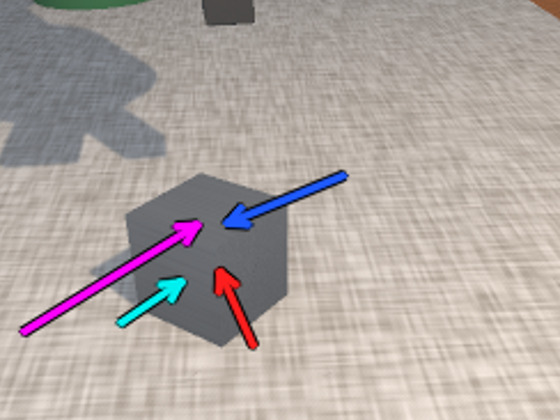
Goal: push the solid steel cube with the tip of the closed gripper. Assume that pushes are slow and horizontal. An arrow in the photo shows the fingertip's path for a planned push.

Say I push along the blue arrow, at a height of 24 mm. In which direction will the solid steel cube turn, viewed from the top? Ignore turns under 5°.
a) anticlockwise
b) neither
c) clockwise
c
